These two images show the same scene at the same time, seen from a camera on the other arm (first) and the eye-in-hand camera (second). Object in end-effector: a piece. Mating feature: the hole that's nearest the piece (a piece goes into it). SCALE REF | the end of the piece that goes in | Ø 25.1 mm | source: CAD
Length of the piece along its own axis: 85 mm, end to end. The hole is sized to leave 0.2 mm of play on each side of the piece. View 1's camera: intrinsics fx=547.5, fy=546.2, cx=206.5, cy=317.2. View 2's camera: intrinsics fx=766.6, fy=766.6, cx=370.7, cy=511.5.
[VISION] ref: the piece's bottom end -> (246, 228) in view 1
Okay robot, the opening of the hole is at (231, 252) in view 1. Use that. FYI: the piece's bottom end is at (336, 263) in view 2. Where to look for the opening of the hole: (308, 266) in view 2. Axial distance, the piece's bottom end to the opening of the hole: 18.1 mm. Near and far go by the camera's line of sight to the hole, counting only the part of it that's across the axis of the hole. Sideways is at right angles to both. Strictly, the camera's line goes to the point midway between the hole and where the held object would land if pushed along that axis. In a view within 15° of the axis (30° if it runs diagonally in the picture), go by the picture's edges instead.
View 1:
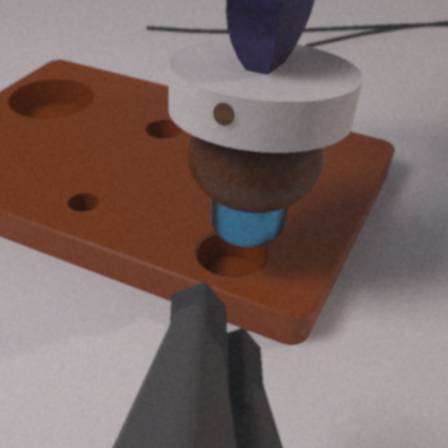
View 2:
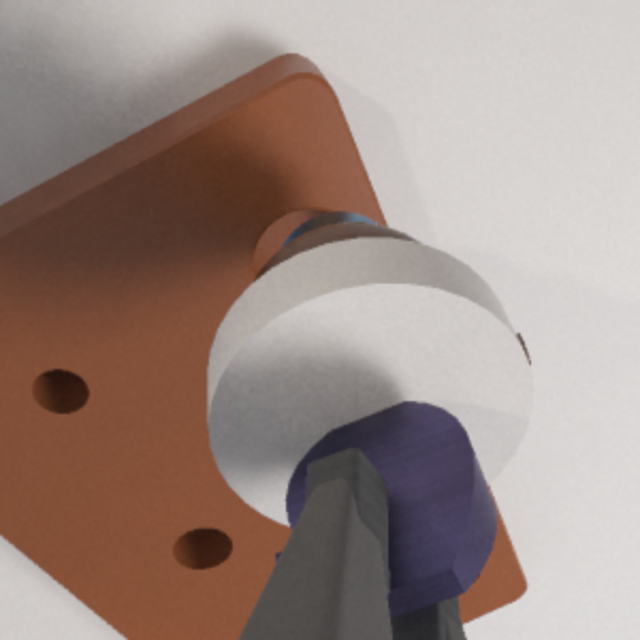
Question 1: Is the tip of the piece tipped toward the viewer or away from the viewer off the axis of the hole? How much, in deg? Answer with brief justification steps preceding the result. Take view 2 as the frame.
If it were straight, the piece would be seen about 29° from end-on
It's seen about 30° from end-on
Its back end leans 30 - 29 = 1° away from the viewer, so its tip points toward the viewer
Answer: 1 deg toward
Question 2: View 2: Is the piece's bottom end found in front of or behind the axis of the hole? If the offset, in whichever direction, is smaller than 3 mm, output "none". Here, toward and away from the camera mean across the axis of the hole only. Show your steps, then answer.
View 2: tip at (336, 263), hole at (308, 266)
View 1: tip at (246, 228), hole at (231, 252)
Let g be the gap along the axis, d the offset away from view 2's camera, and s the offset to the right in view 2
s ≈ 5.7 mm
In view 2 it looks 1.8 mm out along the axis: 0.47 g + 0.88 d - 0.03 s = 1.8
In view 1 it looks 8.3 mm out along the axis: 0.76 g + 0.26 d - 0.6 s = 8.3
Solving: g = 17.9 mm, d = -7.3 mm
Answer: In front
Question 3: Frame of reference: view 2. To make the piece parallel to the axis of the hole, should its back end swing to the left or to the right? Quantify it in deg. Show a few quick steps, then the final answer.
Tip at (336, 263)
50 mm back along its center line: (373, 422)
If it were straight, that would be at (403, 403)
The difference has a component of 35.6 px to the left
At about 6.16 px/mm, that's 35.6 / 6.16 = 5.8 mm
Its back end leans asin(5.8 / 50) = 7° that way, so its tip points to the right
Answer: 7 deg right
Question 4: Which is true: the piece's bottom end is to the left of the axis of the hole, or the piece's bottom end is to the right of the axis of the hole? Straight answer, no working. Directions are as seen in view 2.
Right
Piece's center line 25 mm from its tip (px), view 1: (254, 158)
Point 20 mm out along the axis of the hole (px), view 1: (234, 207)
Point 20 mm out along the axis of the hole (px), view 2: (327, 308)
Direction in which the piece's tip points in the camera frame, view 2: [-0.15, -0.73, 0.66]
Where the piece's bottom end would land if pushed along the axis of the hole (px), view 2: (318, 227)
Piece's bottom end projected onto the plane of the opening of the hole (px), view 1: (243, 267)
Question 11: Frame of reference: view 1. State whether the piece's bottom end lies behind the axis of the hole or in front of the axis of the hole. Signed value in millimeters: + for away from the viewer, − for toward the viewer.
-8.1
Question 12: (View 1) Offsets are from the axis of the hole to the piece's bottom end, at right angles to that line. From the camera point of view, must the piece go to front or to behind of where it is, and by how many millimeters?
To behind, 8.1 mm
